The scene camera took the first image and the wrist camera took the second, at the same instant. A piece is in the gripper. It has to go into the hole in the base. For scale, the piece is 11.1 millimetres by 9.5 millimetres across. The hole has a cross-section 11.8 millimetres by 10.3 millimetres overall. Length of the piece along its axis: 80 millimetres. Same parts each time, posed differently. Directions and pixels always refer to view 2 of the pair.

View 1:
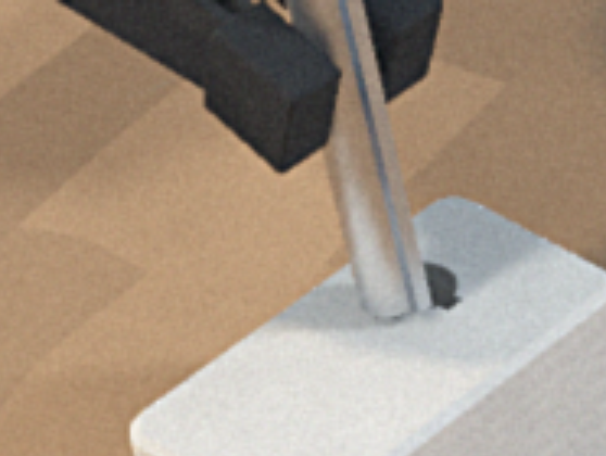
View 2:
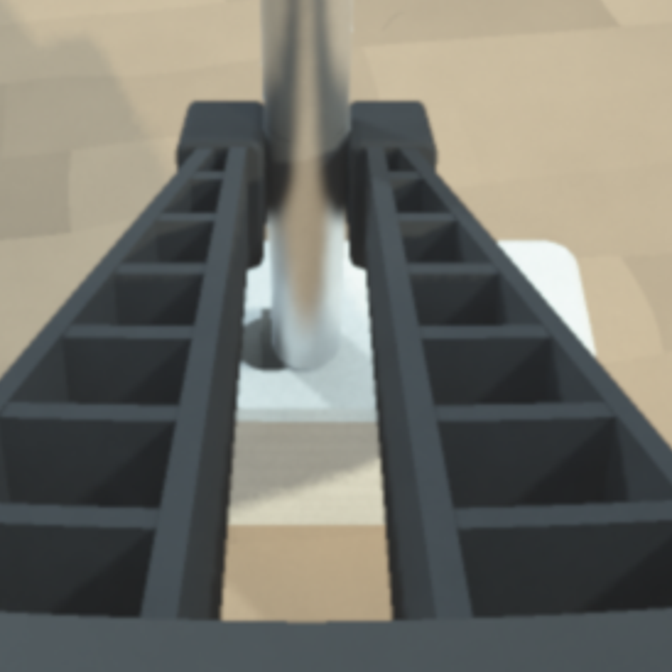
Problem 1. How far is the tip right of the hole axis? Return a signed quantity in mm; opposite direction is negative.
5.0
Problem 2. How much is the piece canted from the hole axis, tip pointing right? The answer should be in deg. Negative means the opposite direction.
0.4
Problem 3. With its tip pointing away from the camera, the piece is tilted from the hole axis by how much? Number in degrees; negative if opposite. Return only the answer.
6.9
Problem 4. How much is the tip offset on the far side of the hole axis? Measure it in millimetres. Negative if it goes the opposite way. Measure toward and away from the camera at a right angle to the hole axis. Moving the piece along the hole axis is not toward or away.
-0.4
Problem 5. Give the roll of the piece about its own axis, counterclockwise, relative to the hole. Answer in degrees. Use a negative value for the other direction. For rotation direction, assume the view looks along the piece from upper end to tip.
0.0
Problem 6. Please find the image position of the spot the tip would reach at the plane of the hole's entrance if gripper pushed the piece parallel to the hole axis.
(306, 345)

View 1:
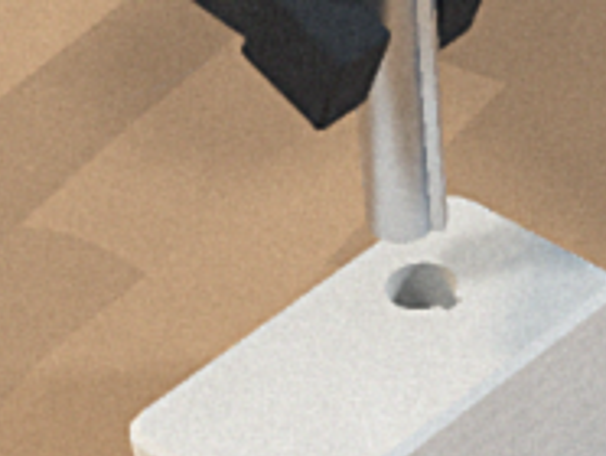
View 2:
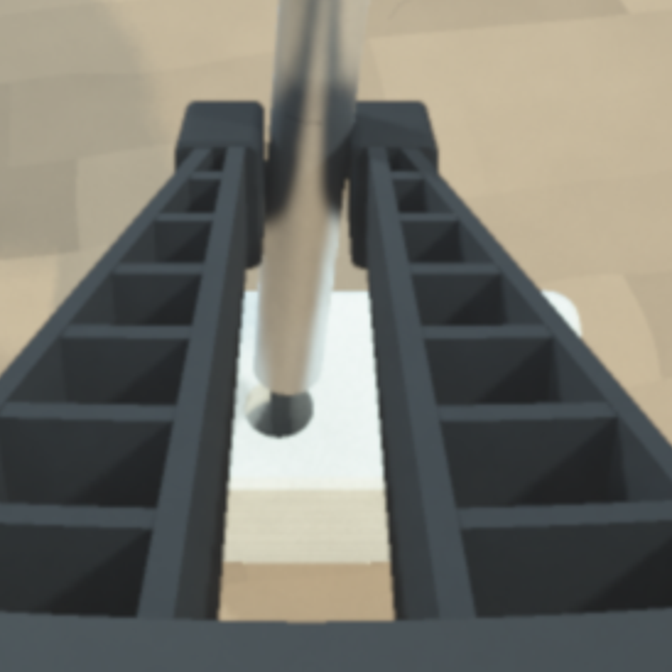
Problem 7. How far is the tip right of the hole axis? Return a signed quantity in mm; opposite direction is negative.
1.3
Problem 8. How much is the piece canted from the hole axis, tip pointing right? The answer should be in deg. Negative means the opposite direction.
-4.6
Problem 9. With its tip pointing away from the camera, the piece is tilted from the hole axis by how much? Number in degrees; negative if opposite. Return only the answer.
-8.7
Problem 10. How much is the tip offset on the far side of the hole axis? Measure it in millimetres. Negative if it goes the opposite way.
-0.8
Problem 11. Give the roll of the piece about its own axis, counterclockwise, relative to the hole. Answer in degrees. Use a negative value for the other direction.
28.7
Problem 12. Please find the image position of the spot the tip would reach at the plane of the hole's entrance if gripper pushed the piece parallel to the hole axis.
(288, 412)

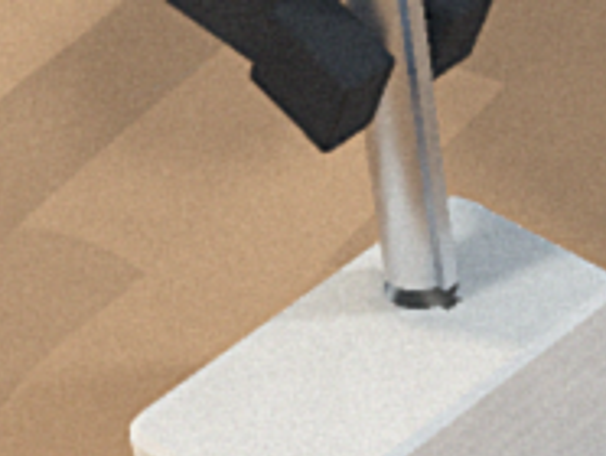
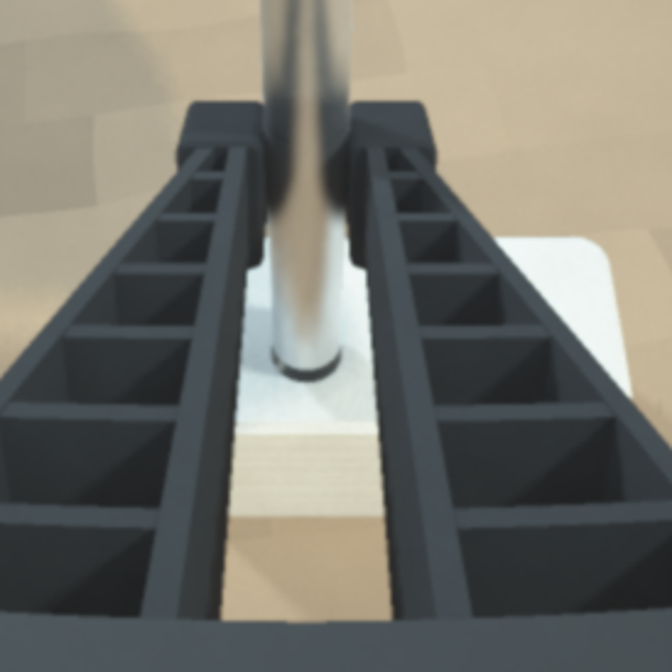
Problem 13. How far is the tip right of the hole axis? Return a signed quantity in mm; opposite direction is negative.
0.0
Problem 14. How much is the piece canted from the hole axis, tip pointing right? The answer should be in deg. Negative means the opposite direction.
0.0
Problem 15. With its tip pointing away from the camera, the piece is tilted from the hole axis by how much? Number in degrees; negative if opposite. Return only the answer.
0.0
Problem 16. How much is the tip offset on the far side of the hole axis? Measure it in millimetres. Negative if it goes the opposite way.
0.0
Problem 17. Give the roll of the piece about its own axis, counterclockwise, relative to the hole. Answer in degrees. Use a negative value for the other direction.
0.0
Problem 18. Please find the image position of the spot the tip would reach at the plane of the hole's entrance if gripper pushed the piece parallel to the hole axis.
(306, 352)

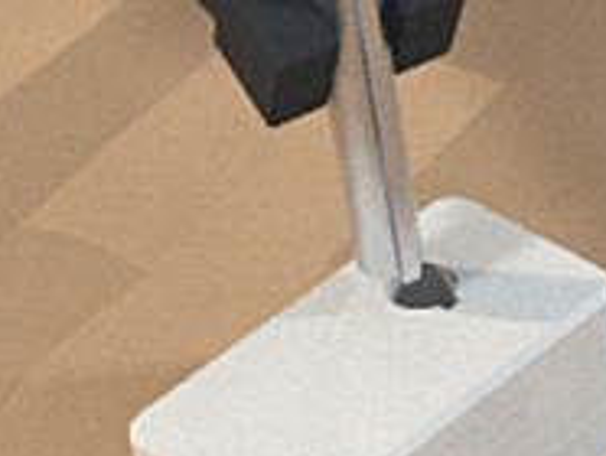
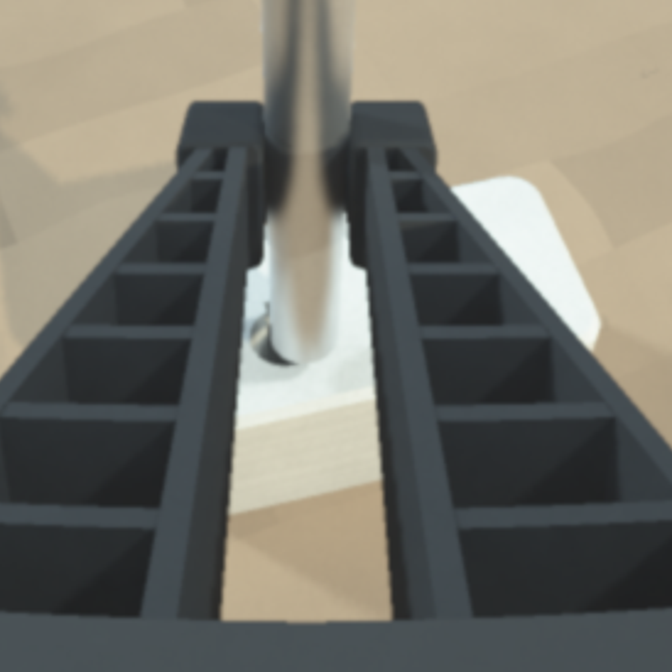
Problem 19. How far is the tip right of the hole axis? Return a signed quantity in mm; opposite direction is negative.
2.8
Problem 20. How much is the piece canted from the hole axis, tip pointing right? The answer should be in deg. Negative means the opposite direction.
-0.4
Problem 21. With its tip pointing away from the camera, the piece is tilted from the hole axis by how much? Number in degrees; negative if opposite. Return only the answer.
1.8
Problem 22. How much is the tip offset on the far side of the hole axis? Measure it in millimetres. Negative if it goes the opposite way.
-2.7
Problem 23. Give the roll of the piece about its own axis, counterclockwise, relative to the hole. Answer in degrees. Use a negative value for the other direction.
-14.6
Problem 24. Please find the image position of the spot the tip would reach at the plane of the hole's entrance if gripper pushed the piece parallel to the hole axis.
(304, 351)

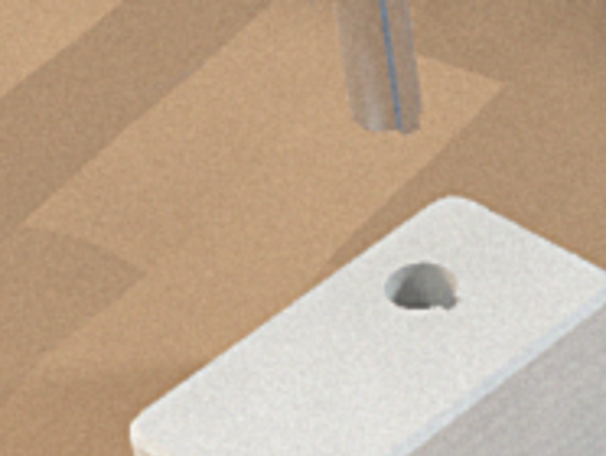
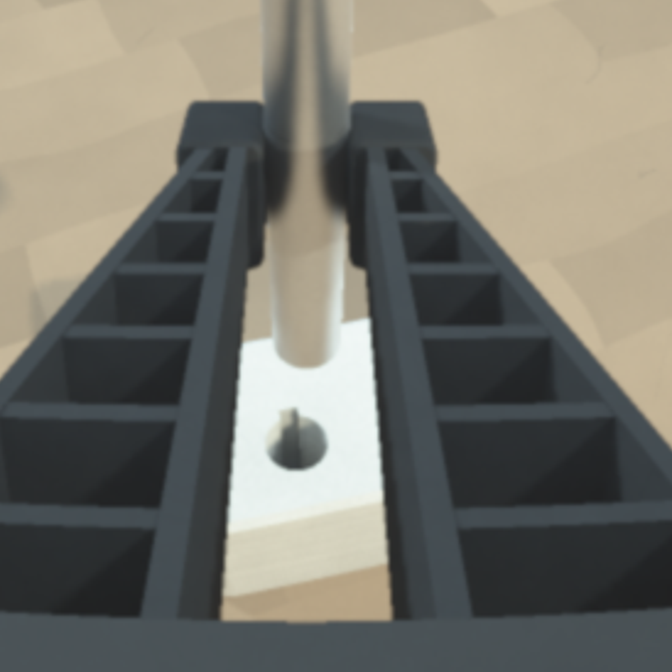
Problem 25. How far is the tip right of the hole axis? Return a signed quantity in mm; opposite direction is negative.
1.6
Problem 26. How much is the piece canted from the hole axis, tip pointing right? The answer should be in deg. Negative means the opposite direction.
0.0
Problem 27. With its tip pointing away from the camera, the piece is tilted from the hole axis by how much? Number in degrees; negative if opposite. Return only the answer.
0.0
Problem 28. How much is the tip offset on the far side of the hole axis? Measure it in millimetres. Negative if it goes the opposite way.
0.1
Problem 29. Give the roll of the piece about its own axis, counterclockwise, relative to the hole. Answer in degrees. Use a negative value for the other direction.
-13.2
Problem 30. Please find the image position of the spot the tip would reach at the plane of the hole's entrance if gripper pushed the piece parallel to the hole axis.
(306, 442)
